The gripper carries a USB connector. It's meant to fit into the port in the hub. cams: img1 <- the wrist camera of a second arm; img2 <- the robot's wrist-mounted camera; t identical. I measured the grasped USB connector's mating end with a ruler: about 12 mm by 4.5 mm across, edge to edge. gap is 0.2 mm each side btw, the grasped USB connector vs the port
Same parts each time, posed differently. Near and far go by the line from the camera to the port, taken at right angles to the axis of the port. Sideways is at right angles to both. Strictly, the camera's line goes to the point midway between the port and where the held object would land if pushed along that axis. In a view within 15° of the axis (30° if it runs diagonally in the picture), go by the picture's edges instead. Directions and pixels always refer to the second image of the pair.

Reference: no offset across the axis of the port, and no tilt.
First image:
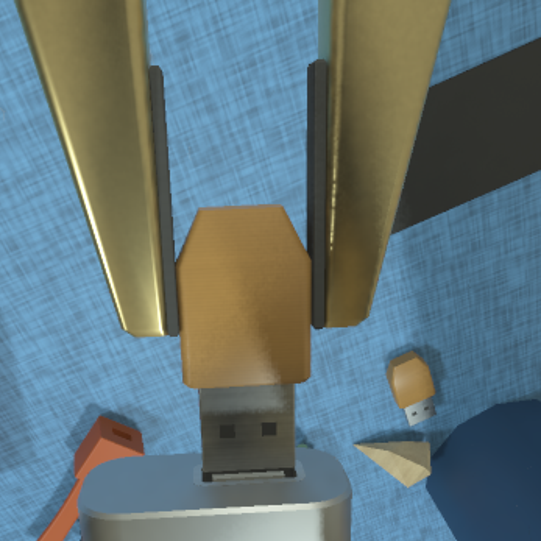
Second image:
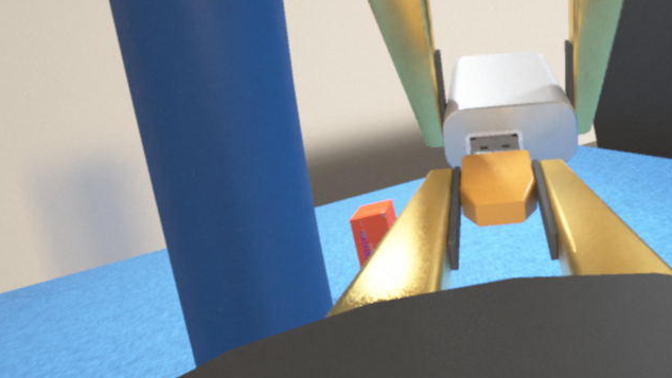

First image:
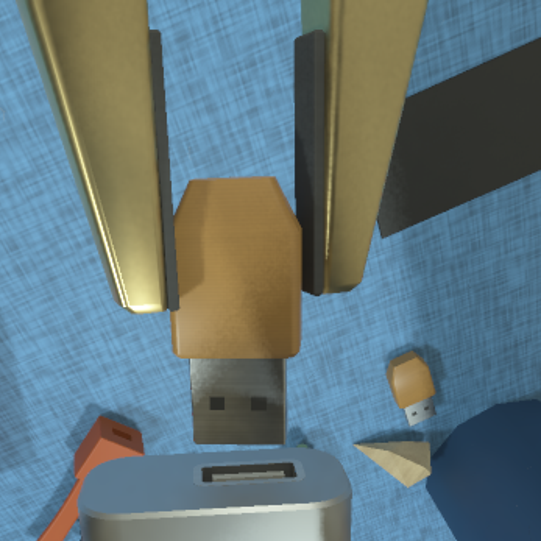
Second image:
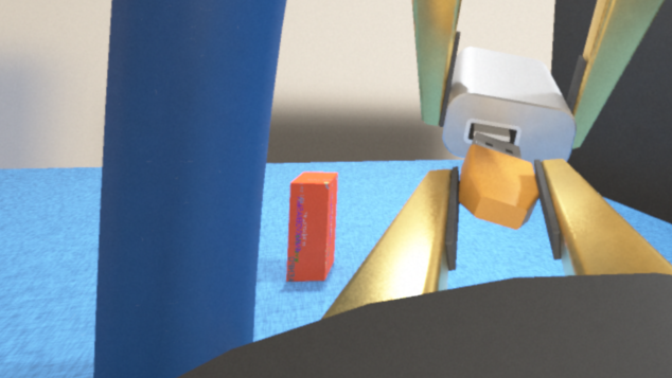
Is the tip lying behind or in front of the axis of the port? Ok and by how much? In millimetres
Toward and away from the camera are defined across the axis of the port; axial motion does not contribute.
behind, 2 mm
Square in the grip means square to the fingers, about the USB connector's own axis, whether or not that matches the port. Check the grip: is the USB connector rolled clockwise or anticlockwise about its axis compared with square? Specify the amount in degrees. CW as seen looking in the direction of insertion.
clockwise, 25.1°
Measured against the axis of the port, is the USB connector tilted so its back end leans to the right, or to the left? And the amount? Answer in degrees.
left, 0.1°
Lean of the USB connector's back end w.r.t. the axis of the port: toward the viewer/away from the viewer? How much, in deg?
0.0°
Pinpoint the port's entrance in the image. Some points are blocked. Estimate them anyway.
[492, 134]

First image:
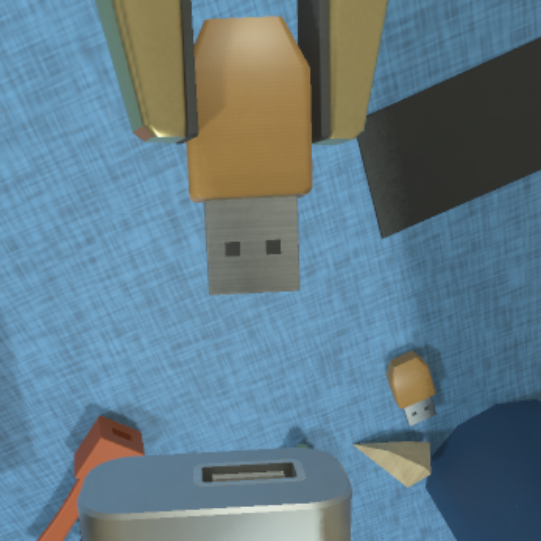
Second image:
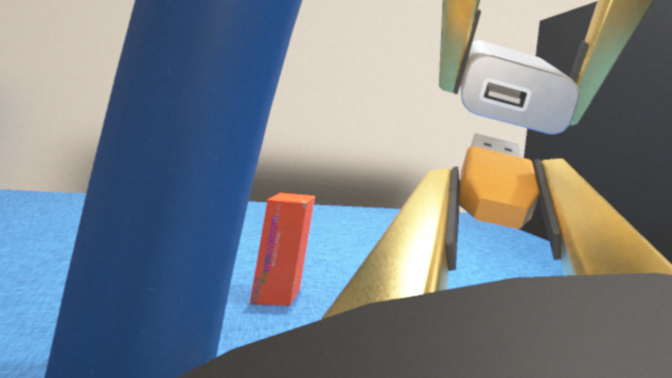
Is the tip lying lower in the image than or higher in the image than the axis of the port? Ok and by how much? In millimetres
lower, 9 mm
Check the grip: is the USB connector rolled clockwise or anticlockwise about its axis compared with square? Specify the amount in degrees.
clockwise, 20.4°
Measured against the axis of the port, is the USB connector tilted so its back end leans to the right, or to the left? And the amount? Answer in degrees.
left, 2.1°
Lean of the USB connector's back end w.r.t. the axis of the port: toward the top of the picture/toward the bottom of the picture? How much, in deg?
down, 7.9°
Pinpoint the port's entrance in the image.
[505, 95]

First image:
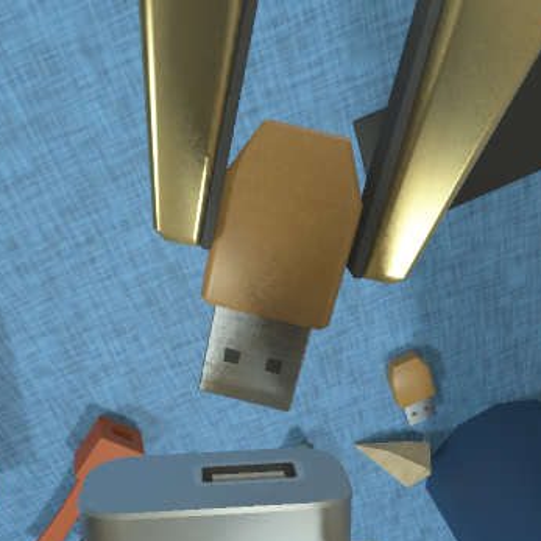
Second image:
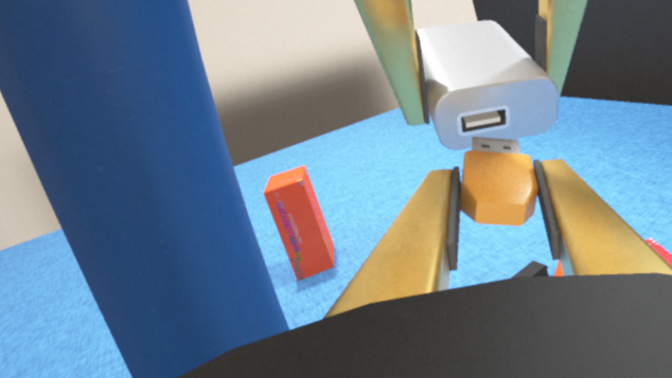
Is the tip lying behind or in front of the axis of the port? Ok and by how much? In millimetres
behind, 2 mm
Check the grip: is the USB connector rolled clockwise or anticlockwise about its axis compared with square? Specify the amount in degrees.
clockwise, 10.2°
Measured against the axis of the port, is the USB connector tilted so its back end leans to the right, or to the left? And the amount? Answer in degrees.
left, 9.5°
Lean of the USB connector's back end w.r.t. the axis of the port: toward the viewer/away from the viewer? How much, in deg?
toward, 12.1°
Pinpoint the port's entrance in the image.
[483, 120]

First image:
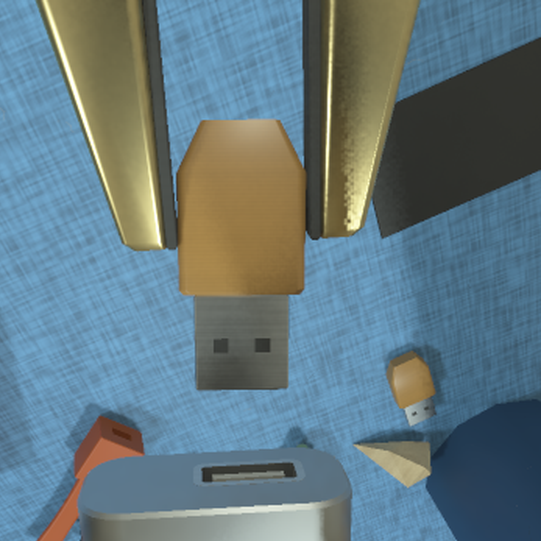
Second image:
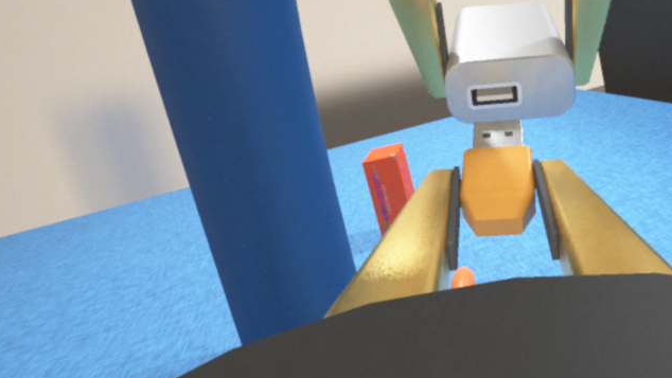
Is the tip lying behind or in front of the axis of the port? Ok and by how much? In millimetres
behind, 4 mm
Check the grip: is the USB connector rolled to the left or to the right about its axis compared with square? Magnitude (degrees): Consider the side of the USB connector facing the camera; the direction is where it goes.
left, 0.5°
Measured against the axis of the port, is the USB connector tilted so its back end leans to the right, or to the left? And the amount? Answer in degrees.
left, 1.8°
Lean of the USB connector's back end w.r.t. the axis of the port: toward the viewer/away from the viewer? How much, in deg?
away, 9.5°
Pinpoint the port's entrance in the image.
[494, 95]
